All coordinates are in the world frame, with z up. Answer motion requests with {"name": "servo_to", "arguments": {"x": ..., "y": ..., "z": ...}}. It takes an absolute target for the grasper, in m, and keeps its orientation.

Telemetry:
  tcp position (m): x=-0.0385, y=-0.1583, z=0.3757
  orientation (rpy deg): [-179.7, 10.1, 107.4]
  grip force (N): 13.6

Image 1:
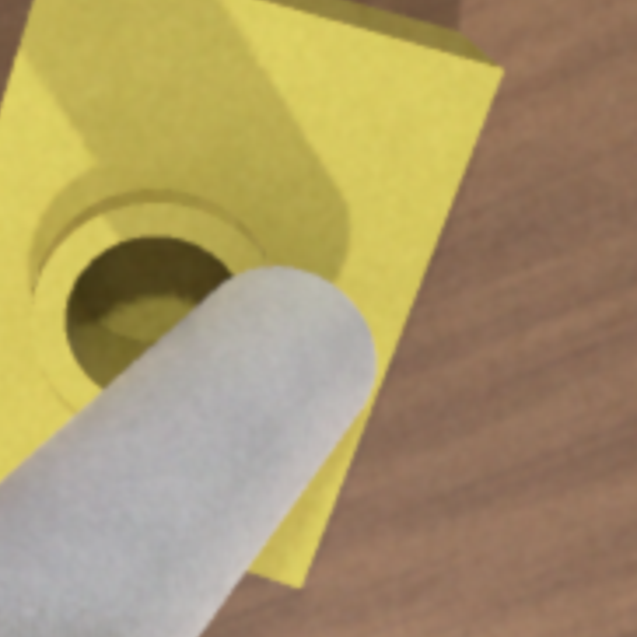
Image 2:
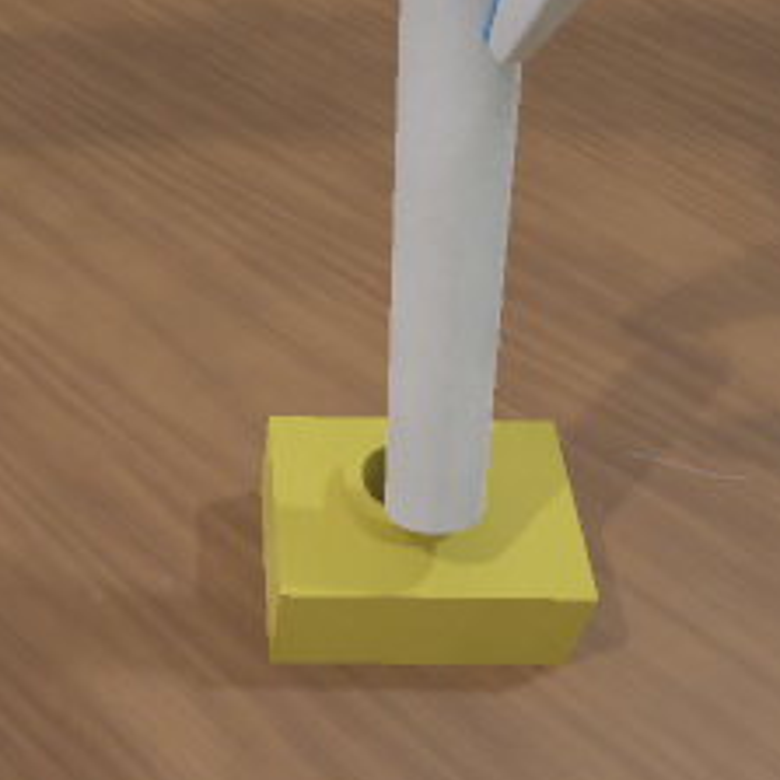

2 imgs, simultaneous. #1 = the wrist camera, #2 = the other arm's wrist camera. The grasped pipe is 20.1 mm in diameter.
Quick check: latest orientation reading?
[-179.7, 10.1, 107.4]

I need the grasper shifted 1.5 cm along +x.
{"name": "servo_to", "arguments": {"x": -0.0235, "y": -0.1583, "z": 0.3757}}
